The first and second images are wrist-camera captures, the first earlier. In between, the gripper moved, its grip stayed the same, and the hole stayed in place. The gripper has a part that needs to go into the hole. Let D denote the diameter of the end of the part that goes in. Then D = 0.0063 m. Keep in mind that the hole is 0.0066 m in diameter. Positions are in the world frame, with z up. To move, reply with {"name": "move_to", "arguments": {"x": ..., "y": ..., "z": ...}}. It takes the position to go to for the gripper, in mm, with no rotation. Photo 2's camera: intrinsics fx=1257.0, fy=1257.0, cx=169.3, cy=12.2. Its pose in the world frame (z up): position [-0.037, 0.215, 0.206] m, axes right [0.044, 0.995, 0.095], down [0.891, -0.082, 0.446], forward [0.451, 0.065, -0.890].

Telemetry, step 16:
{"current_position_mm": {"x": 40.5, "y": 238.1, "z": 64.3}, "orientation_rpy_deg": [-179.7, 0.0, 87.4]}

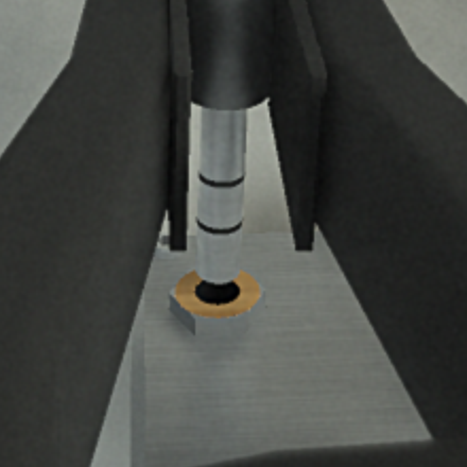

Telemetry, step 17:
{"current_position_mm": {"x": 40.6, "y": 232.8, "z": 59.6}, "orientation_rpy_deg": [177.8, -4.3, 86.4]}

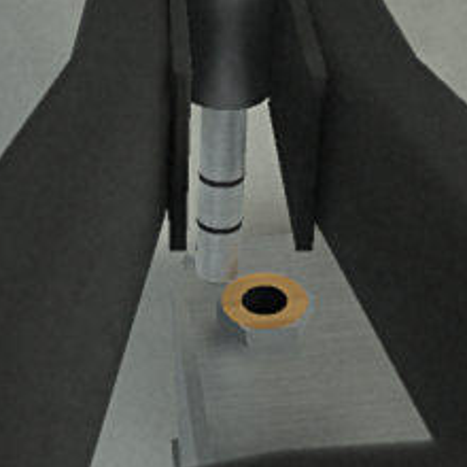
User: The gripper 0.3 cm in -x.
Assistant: {"name": "move_to", "arguments": {"x": 37.6, "y": 232.8, "z": 59.6}}

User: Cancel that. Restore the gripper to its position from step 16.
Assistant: {"name": "move_to", "arguments": {"x": 40.5, "y": 238.1, "z": 64.3}}
